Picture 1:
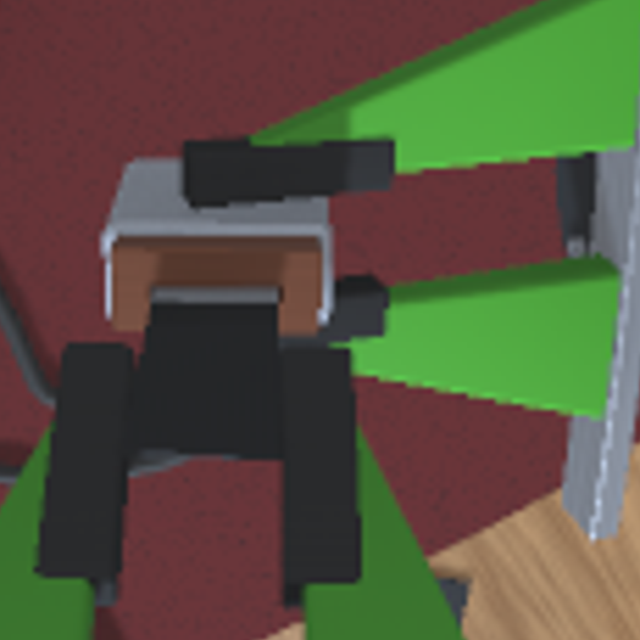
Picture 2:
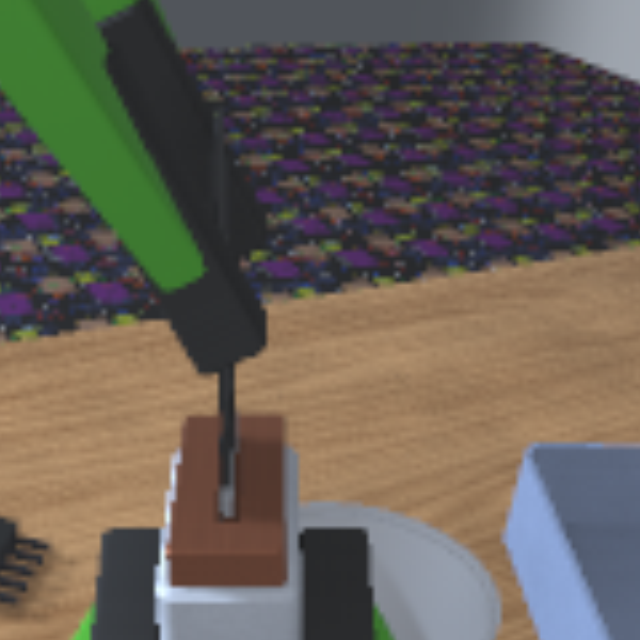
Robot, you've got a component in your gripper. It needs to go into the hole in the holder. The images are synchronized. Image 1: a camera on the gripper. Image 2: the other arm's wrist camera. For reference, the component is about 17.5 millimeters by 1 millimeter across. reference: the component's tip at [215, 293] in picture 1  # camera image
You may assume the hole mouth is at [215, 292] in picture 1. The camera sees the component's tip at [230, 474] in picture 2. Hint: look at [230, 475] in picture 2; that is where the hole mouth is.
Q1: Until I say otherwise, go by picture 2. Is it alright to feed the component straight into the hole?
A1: Yes. It's lined up and straight, so guide it straight in.
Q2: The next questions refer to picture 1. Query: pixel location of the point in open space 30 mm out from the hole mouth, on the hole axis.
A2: [205, 399]
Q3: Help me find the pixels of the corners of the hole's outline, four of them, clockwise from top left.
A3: [148, 284], [283, 286], [282, 300], [149, 299]
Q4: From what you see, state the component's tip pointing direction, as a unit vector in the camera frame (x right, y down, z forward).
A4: [0.01, -0.25, 0.97]
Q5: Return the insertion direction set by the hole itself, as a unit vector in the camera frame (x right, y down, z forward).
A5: [0.01, -0.25, 0.97]
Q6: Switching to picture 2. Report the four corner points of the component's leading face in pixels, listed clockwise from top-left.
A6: [228, 436], [237, 436], [232, 517], [222, 517]
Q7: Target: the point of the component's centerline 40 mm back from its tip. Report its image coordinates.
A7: [217, 147]
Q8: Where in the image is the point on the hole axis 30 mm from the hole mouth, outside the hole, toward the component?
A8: [220, 238]
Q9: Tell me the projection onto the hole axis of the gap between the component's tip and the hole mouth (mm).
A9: 0 mm
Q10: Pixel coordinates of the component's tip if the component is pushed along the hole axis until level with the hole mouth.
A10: [230, 475]
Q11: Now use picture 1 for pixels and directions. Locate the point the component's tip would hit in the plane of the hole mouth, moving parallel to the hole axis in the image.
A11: [215, 292]
